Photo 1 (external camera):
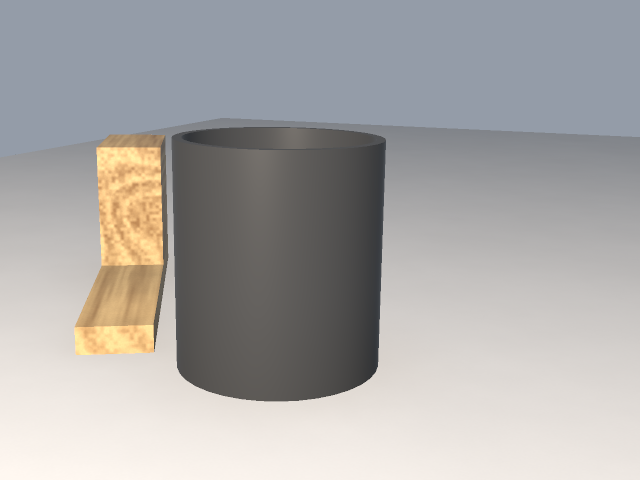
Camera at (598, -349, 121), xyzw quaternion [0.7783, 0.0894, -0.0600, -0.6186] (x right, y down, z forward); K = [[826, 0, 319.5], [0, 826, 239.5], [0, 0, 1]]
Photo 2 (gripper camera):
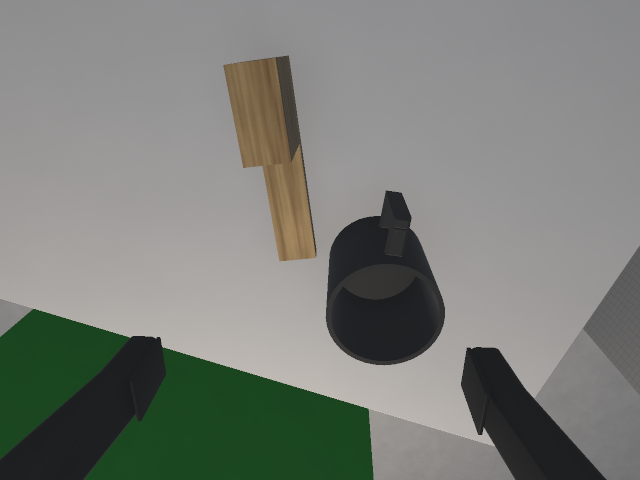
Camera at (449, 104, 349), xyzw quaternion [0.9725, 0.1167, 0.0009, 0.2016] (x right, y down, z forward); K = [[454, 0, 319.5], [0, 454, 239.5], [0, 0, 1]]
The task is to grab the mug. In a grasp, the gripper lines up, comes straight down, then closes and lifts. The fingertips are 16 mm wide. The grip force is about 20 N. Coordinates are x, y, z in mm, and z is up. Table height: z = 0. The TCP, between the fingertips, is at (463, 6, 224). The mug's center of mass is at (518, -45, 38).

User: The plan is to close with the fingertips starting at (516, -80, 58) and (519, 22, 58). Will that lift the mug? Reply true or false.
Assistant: false
